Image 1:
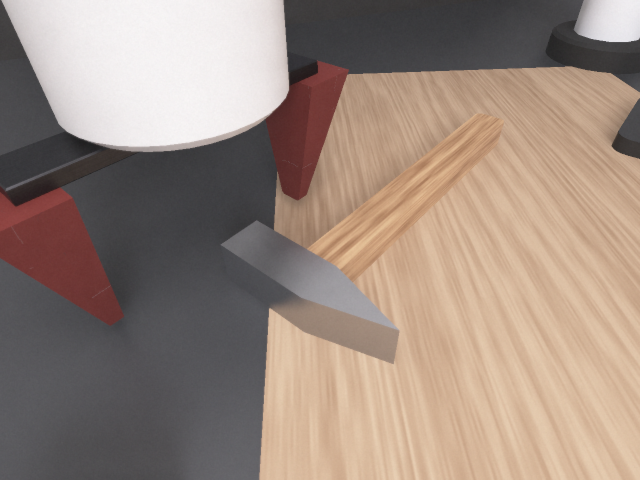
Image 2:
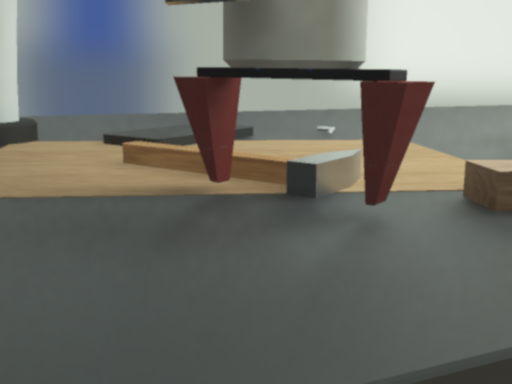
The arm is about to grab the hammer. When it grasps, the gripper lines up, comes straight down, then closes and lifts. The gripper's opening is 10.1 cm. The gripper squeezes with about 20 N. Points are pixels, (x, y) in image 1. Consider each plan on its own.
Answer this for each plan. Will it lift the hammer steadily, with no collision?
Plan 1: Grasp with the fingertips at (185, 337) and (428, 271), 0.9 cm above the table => Yes.
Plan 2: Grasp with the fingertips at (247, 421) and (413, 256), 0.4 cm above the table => Yes.
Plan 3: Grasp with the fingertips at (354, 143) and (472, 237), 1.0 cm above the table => No.
